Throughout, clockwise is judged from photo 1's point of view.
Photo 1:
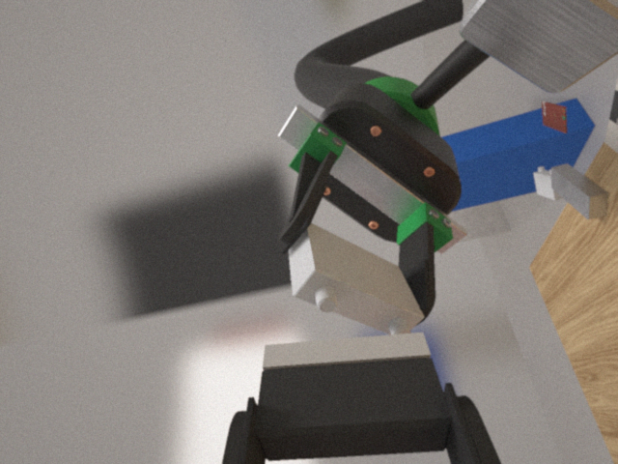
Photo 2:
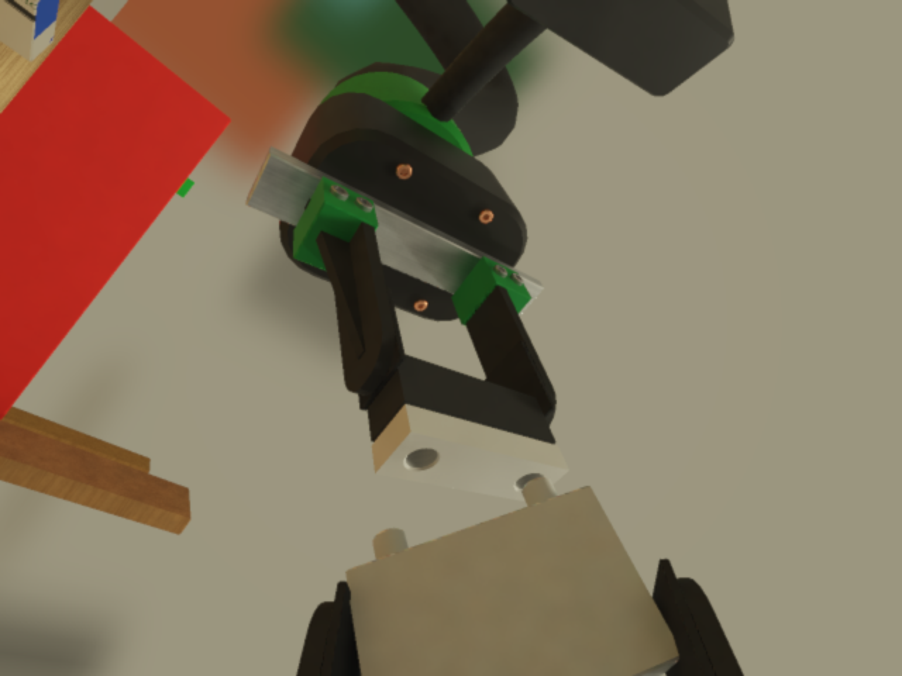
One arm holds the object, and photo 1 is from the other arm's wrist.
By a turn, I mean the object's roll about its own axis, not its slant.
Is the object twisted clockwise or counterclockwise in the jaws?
counterclockwise

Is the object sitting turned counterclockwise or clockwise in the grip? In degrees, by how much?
1.9° counterclockwise

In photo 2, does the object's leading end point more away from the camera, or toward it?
away
